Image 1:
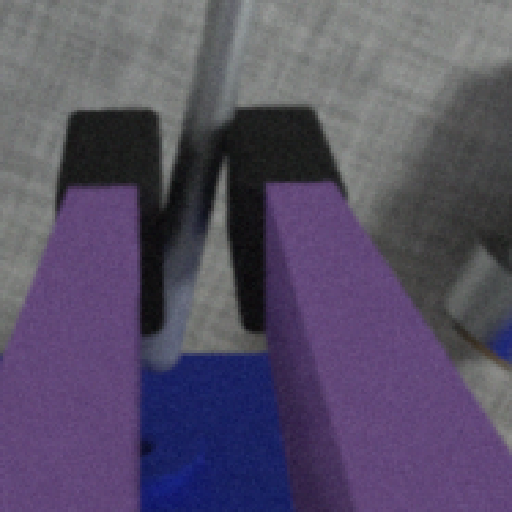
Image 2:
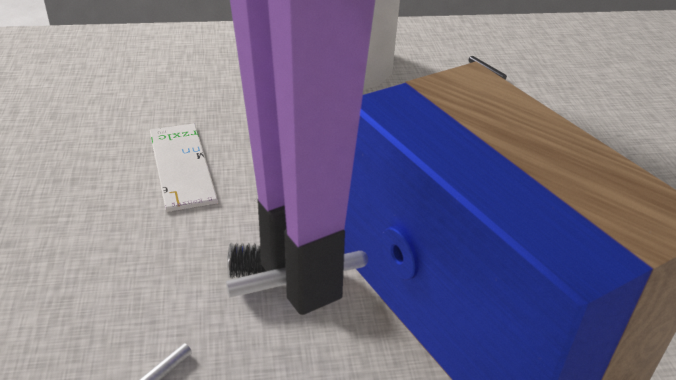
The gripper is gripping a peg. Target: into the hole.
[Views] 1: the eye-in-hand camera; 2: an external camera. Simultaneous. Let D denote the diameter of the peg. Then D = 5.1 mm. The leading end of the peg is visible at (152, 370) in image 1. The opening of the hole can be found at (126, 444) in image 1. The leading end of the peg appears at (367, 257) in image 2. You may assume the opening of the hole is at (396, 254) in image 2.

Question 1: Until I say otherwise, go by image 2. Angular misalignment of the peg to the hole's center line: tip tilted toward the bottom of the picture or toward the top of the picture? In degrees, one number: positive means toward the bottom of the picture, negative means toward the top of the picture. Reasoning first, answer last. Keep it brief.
Tip at (367, 257)
30 mm back along its center line: (274, 278)
If it were straight, that would be at (282, 292)
The difference has a component of 16.1 px toward the top of the picture
At about 3.38 px/mm, that's 16.1 / 3.38 = 4.8 mm
Its back end leans asin(4.8 / 30) = 9° that way, so its tip points toward the bottom of the picture
Final answer: 9
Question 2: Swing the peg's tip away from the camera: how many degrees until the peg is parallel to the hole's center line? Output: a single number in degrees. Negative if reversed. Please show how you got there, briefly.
If it were straight, the peg would be seen about 64° from end-on
It's seen about 73° from end-on
Its back end leans 73 - 64 = 9° further from the camera, so its tip points nearer to the camera
Final answer: 9
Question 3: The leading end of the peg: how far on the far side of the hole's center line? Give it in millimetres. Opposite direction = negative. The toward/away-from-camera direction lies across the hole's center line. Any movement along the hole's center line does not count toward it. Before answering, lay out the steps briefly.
Image 2: tip at (367, 257), hole at (396, 254)
Image 1: tip at (152, 370), hole at (126, 444)
Let g be the gap along the axis, d the offset away from image 2's camera, and s the offset downward in image 2
s ≈ -2.6 mm
In image 2 it looks 8.8 mm out along the axis: 0.88 g + 0.48 d = 8.8
In image 1 it looks 3.1 mm across the axis (right is positive): 0.67 d - 0.74 s = 3.1
Solving: g = 9.0 mm, d = 1.8 mm
Final answer: 1.8
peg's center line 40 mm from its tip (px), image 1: (230, 16)
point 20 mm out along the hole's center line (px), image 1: (122, 275)
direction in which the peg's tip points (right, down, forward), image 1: [-0.21, 0.94, 0.27]
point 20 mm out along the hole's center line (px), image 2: (343, 276)
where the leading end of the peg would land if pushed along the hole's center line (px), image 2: (391, 247)
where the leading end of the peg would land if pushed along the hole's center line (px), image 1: (154, 445)
